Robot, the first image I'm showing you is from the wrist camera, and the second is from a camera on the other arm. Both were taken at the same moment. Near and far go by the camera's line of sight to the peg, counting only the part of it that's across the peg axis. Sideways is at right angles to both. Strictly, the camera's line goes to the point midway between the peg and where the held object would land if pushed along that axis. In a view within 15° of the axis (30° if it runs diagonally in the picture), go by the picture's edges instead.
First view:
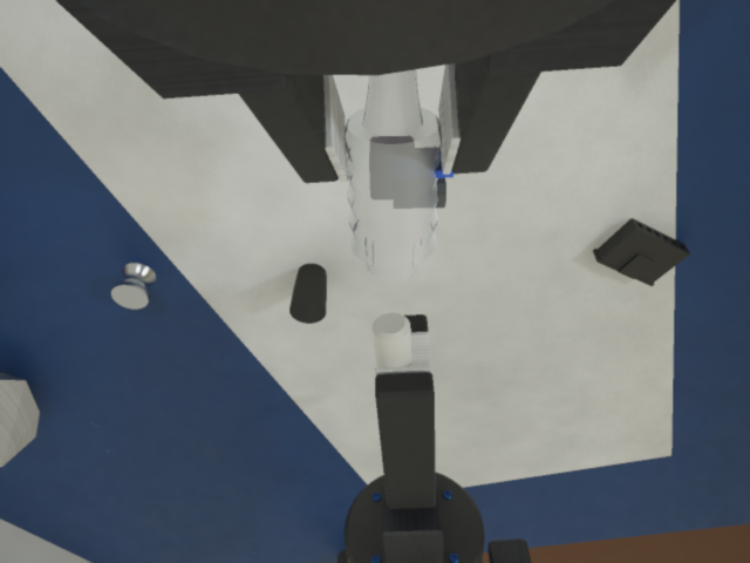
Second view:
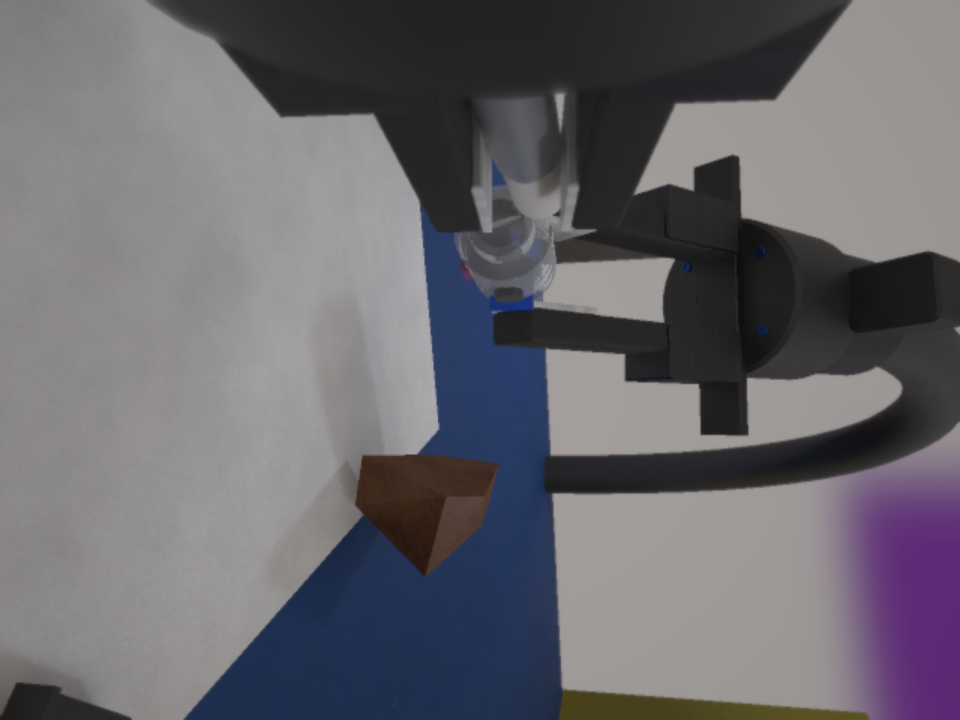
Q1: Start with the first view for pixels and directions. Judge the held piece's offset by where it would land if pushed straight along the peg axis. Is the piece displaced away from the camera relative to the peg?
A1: Yes

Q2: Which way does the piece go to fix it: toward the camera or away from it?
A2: Toward the camera, 13 mm.
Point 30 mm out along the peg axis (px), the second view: (547, 225)

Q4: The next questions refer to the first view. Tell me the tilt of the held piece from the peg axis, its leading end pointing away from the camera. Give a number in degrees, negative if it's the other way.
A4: -2

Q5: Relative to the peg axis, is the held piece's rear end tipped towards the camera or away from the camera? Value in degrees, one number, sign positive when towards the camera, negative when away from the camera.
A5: -2
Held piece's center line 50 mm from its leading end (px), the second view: (514, 266)
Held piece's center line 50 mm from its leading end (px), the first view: (392, 128)
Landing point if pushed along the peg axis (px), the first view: (395, 297)
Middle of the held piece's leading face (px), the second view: (499, 222)
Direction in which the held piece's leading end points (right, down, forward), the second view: [-0.14, -0.12, -0.98]
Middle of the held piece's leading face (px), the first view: (393, 262)
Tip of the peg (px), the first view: (390, 323)

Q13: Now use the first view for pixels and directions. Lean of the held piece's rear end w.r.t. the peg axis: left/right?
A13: Right
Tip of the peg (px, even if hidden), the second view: (539, 195)
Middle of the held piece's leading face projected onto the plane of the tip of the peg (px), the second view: (490, 205)
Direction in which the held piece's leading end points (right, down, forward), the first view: [0.02, 0.76, 0.65]
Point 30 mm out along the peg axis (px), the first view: (385, 258)

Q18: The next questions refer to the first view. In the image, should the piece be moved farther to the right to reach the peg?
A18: No
